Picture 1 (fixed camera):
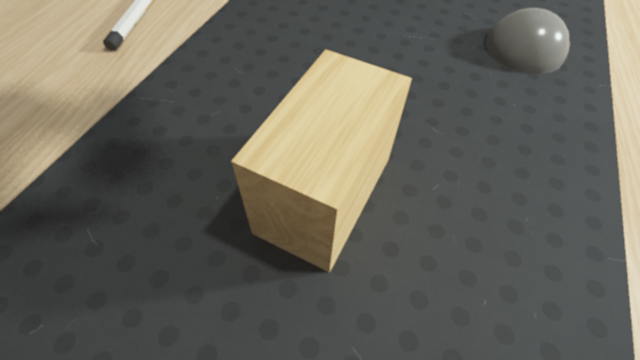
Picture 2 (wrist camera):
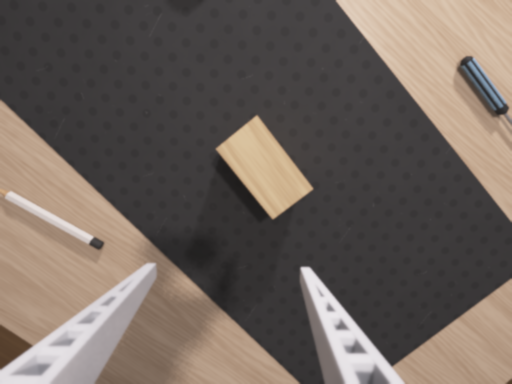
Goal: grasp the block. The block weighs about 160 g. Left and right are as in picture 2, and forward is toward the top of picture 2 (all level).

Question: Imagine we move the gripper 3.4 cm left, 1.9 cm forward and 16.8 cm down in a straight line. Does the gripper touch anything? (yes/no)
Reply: yes
